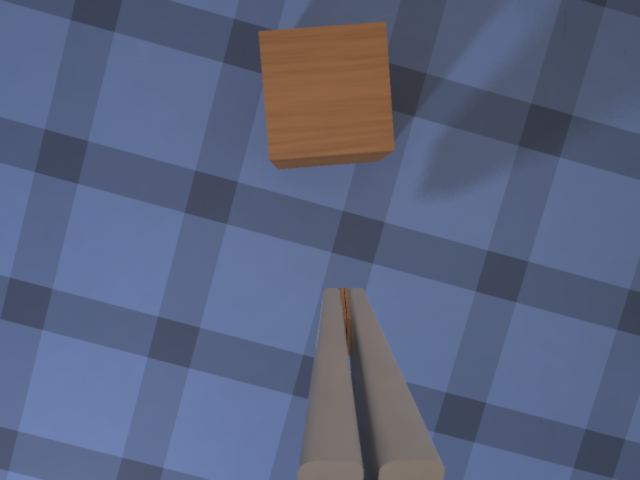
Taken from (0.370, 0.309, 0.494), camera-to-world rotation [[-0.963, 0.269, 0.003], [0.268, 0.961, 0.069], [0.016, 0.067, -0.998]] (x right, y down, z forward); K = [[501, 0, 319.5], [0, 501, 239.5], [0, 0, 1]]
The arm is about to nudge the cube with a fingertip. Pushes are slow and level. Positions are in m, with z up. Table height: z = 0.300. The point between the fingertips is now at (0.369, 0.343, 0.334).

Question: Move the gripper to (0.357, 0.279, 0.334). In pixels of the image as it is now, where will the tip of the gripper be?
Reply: (327, 101)

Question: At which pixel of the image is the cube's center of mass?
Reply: (325, 104)

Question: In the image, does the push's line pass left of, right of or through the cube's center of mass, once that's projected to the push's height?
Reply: Through it

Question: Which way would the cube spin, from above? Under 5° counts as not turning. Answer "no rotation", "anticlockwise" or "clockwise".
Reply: no rotation
